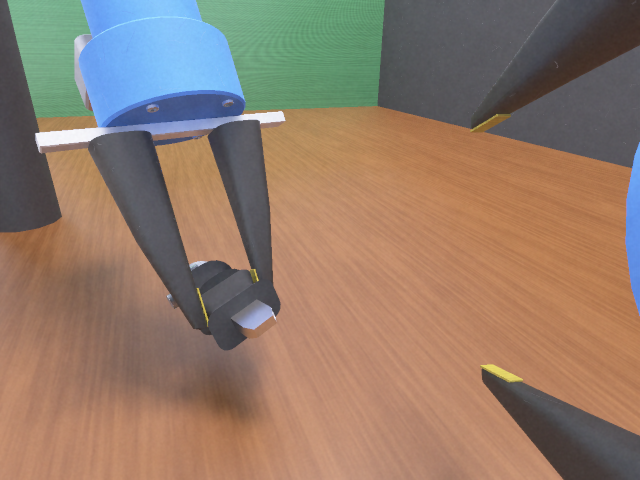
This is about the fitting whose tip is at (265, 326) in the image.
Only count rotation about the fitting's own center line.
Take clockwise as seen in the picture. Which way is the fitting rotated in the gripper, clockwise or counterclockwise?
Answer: Counterclockwise
